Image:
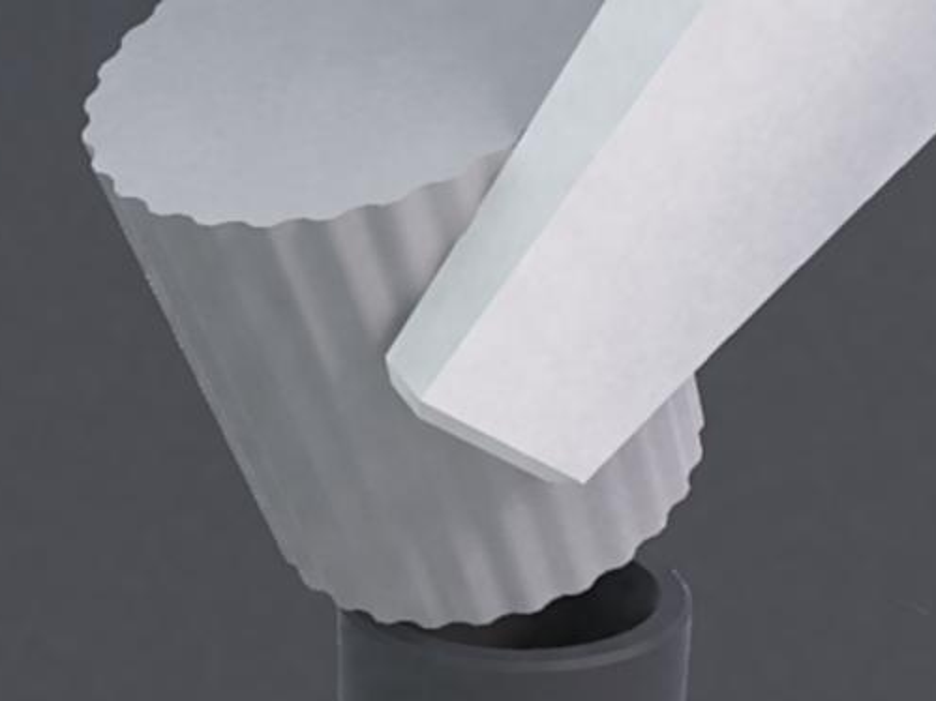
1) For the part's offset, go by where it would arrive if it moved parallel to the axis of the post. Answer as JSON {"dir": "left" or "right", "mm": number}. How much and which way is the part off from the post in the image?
{"dir": "left", "mm": 2.4}

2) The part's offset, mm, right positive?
-2.4 mm

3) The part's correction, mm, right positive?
2.4 mm

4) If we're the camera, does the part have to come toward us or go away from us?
toward us

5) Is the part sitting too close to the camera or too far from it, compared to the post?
Too far

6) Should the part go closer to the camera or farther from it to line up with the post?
Closer

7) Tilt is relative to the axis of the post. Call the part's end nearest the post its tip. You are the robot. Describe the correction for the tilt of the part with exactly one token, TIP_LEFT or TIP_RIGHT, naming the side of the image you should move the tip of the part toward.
TIP_LEFT

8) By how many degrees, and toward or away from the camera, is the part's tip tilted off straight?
24 degrees, away from the camera.
